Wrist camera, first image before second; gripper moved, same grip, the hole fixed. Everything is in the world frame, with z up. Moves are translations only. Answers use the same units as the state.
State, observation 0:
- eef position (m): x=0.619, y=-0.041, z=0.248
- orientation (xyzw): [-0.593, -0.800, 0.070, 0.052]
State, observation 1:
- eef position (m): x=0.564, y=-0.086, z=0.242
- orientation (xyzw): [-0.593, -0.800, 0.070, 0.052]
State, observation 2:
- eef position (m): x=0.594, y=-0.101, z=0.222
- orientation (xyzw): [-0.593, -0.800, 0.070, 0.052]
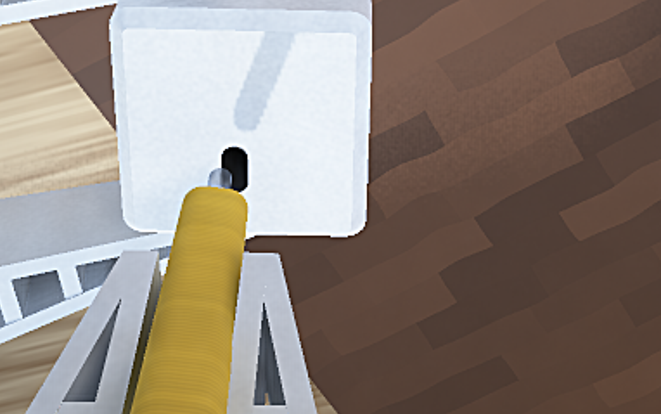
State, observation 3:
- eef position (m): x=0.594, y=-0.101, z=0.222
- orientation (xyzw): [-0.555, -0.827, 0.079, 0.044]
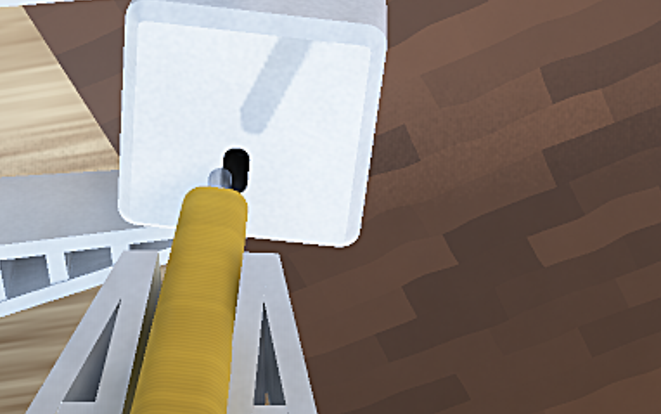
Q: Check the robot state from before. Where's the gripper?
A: x=0.594, y=-0.101, z=0.222
